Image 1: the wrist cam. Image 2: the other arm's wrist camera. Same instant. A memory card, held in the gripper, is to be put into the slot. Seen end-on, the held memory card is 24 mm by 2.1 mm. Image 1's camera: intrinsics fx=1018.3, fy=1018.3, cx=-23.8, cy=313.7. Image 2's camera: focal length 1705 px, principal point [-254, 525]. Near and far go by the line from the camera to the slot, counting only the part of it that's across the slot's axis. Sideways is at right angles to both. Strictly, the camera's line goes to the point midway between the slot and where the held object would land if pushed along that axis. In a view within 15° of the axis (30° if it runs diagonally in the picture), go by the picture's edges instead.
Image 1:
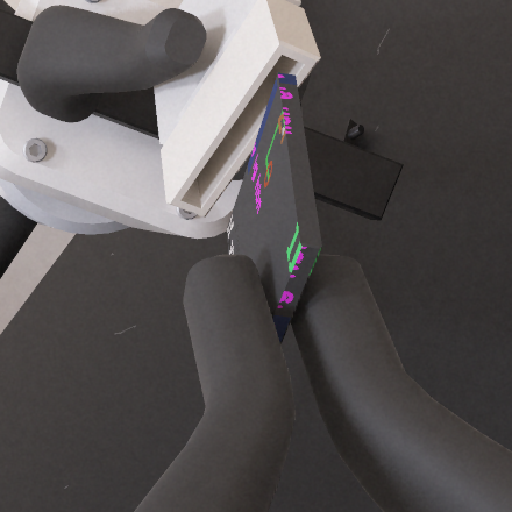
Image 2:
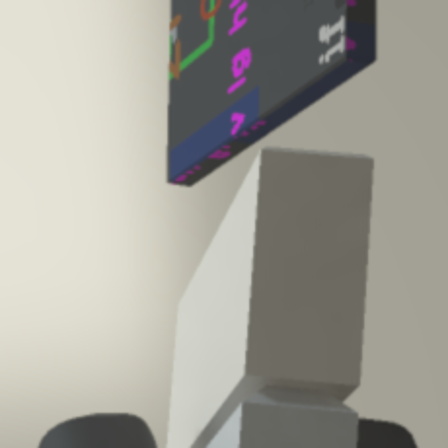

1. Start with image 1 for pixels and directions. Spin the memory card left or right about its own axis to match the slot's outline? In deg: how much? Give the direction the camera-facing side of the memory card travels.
17.5 degrees right
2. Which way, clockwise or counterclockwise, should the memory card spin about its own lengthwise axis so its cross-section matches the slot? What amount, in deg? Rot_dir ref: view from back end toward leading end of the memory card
17.5 degrees clockwise
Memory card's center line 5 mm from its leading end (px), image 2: [262, 60]
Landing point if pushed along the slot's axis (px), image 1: [250, 118]
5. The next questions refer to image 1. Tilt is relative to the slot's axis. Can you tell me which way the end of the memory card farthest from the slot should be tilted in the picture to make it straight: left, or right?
Right
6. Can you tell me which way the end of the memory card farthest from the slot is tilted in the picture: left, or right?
Left
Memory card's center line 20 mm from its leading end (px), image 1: [268, 258]
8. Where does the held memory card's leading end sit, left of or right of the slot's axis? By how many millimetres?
1.9 mm right
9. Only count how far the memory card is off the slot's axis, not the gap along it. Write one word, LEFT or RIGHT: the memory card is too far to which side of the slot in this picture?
RIGHT
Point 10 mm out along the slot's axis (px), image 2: [274, 92]
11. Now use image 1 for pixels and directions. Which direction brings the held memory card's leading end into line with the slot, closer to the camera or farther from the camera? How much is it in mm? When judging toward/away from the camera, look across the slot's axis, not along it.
2.3 mm farther
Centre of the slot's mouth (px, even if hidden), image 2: [264, 235]
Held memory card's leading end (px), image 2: [261, 130]
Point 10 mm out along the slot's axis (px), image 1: [248, 180]
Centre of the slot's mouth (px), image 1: [239, 136]
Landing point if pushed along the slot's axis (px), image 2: [252, 250]
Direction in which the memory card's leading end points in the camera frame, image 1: [0.14, -0.69, 0.71]
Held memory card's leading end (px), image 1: [259, 155]
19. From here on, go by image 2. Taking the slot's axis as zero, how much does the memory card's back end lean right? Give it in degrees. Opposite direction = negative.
-3.0
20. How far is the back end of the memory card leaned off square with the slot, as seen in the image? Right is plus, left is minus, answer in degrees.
-3.0°
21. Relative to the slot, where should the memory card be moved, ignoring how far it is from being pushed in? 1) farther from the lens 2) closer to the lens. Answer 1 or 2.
2
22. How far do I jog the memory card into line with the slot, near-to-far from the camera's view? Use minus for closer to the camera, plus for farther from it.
-2.9 mm
